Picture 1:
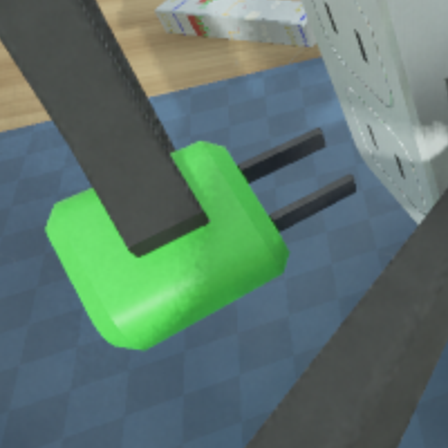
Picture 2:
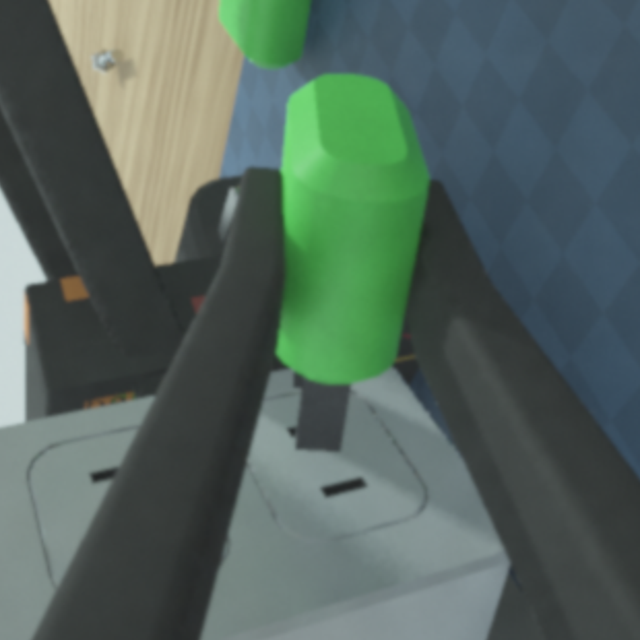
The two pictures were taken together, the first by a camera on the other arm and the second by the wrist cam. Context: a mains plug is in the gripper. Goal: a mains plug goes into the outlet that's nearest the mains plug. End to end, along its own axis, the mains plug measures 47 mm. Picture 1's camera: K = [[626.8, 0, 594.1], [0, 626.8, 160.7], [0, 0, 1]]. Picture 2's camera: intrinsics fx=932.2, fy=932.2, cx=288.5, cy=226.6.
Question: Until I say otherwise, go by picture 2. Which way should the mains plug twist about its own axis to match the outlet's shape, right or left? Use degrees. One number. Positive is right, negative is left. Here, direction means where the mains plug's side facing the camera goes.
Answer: 22

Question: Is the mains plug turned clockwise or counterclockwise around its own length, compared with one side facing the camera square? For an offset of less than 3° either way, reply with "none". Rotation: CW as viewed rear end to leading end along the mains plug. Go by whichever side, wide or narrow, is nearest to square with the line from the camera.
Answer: Counterclockwise

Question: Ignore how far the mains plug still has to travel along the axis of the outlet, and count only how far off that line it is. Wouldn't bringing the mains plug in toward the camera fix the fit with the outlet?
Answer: No

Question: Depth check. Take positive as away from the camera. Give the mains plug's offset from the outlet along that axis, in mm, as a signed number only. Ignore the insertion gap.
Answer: -2.3

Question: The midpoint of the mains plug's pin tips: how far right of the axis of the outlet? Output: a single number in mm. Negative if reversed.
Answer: -2.4

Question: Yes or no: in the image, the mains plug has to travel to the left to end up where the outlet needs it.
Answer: No
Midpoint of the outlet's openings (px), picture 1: [385, 151]
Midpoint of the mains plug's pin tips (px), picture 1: [338, 159]
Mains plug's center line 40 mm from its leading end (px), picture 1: [129, 262]
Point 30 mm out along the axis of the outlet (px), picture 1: [247, 221]
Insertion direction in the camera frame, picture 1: [0.75, -0.47, 0.46]
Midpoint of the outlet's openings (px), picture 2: [326, 456]
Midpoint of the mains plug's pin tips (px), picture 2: [315, 417]
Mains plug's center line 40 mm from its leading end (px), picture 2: [349, 171]
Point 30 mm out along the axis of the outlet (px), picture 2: [350, 294]
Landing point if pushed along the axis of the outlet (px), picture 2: [308, 465]
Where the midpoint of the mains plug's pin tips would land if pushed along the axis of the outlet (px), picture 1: [380, 138]

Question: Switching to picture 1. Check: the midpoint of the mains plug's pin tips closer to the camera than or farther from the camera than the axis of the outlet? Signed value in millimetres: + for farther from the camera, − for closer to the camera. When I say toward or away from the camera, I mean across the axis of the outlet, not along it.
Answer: -1.5

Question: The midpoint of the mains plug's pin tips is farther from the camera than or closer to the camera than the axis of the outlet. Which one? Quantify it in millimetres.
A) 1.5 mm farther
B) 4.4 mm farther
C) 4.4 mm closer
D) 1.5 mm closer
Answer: D
